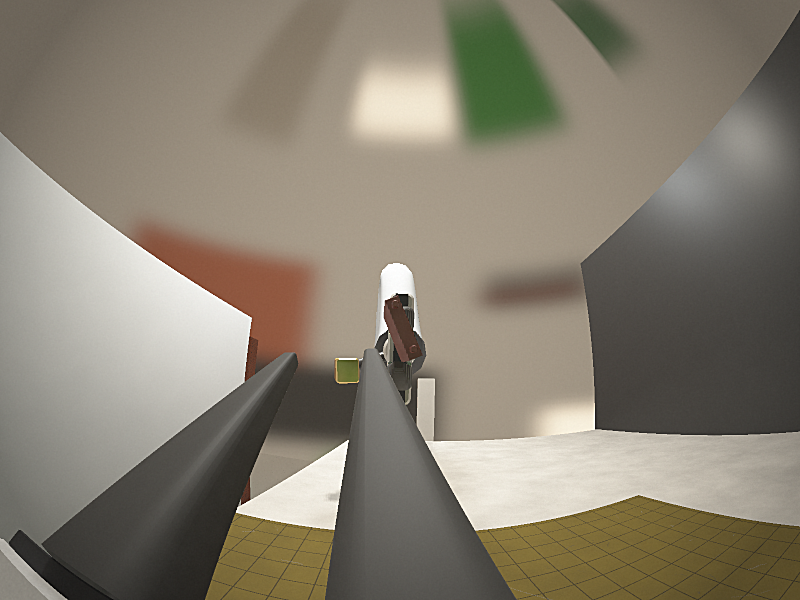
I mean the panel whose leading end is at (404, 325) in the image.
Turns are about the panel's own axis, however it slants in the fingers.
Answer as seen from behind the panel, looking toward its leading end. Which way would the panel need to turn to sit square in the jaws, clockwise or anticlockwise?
Anticlockwise
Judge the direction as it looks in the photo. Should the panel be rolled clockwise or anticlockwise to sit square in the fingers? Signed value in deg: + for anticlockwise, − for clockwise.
-24
